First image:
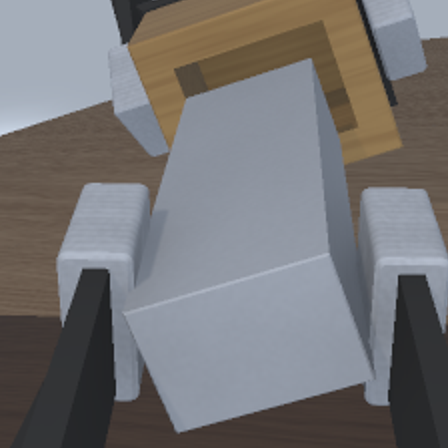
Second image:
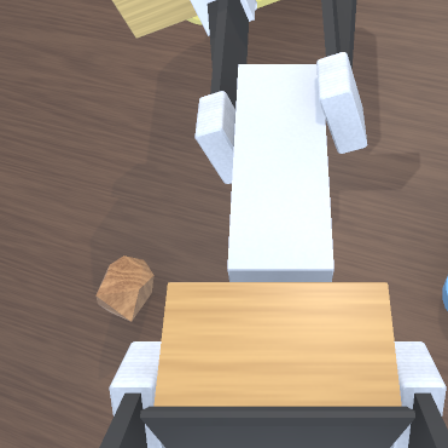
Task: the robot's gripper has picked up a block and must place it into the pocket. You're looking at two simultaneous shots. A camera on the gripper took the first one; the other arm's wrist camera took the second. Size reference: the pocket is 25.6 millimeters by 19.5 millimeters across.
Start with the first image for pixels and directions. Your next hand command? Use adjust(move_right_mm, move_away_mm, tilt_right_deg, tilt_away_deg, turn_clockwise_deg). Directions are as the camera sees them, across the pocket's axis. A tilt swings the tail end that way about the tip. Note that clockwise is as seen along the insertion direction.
adjust(0.3, -0.7, 0, 0, 0)
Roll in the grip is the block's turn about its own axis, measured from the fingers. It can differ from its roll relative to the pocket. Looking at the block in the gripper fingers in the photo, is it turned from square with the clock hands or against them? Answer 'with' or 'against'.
against
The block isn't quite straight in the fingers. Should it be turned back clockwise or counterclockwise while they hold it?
It should be turned back clockwise, 20 degrees.
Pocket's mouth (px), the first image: (266, 98)
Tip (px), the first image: (263, 119)
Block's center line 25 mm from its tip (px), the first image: (259, 190)
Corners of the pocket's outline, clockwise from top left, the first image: (173, 69), (322, 19), (358, 127), (214, 172)
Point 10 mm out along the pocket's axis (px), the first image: (265, 121)
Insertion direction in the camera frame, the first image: [0.04, -0.31, 0.95]
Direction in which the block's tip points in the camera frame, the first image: [0.04, -0.31, 0.95]
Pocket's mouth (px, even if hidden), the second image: (277, 319)
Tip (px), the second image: (280, 287)
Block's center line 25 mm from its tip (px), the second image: (280, 190)
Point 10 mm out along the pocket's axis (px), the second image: (277, 275)
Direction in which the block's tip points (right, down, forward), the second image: [0.00, 0.87, -0.49]
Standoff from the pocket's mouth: 0.007 m
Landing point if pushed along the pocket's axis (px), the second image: (280, 321)
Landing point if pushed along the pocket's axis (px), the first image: (264, 102)
